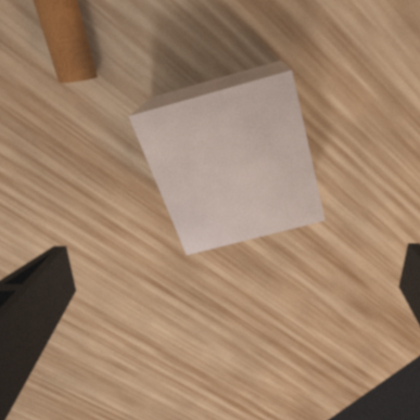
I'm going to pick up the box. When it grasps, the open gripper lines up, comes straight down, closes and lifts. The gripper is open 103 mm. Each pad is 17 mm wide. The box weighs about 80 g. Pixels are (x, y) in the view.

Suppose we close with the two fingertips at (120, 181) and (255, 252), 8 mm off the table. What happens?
It slips out as the fingers close.
